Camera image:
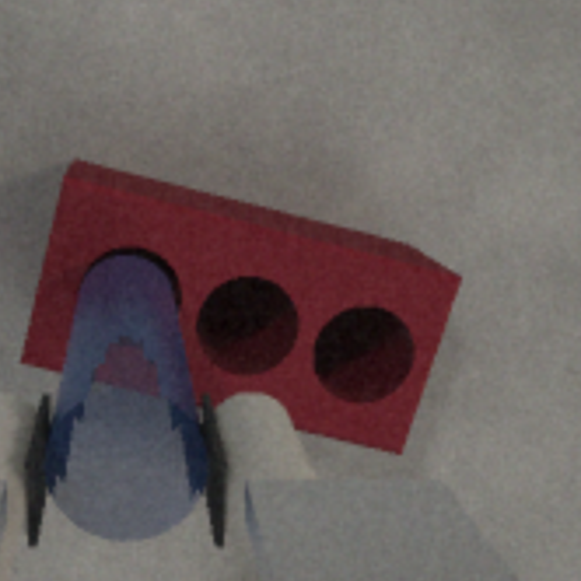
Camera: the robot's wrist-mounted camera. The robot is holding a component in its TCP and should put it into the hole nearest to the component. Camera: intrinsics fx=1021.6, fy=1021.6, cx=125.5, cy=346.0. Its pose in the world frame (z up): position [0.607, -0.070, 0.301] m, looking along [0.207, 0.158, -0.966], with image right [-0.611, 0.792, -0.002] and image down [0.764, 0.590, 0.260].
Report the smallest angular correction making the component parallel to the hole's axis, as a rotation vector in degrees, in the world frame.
[0, 0, 0]
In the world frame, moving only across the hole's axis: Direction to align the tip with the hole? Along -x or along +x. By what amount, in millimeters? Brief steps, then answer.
Move right ≈ 1.0 mm, along [-0.61, 0.79, 0.00]
Move down in the image ≈ -0.2 mm, along [0.79, 0.61, 0.00]
x: 1.0 × -0.61 + -0.2 × 0.79 = -0.8 mm
Answer: -x, 0.8 mm
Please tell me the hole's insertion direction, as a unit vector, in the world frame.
[0.00, 0.00, -1.00]
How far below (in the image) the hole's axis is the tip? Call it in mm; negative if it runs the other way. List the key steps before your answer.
Tip at (125, 301), hole at (130, 297)
Gap along the axis ≈ 3.6 mm
Pushed straight in, it lands at (126, 298)
Its miss has a component of 0.9 px down in the image
Scale that way ≈ 3.94 px/mm
Offset = 0.9 / 3.94 = 0.2 mm
Answer: 0.2
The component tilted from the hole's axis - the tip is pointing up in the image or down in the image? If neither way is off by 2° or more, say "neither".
neither
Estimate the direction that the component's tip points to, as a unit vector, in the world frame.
[0.00, 0.00, -1.00]
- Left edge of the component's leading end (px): (83, 301)
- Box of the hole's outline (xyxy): [78, 246, 181, 347]
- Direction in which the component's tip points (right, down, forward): [0.00, -0.26, 0.97]
